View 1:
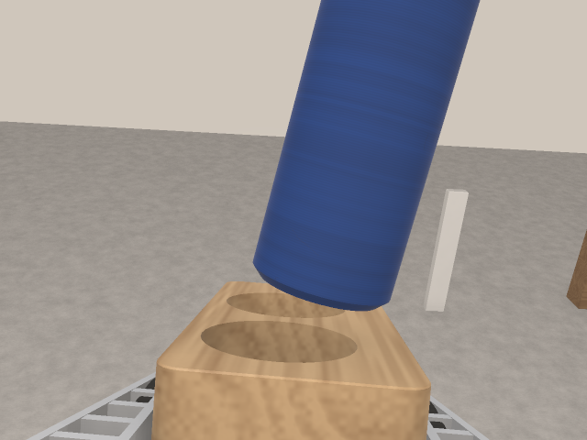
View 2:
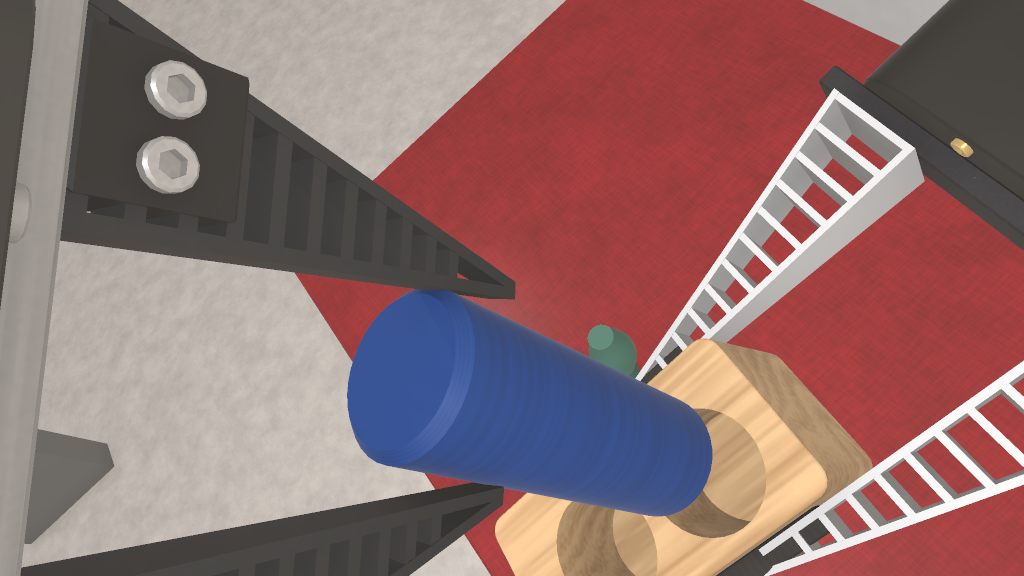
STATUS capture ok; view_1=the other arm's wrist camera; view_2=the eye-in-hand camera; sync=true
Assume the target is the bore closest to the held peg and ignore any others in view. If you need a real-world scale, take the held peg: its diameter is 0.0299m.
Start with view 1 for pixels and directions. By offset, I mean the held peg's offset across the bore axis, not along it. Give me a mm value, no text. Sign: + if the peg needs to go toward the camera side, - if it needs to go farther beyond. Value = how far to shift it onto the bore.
2.5

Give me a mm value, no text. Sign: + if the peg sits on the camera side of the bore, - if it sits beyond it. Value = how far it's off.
-2.5

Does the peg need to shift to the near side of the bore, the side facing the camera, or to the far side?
near

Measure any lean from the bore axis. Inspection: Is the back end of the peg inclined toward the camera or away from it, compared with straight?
The back end is inclined 5° toward the camera.

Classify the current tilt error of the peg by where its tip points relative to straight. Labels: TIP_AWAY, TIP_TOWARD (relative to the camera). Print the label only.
TIP_AWAY

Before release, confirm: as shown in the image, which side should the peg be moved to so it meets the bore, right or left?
Left

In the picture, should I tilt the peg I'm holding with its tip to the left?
No

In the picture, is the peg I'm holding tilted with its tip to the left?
Yes
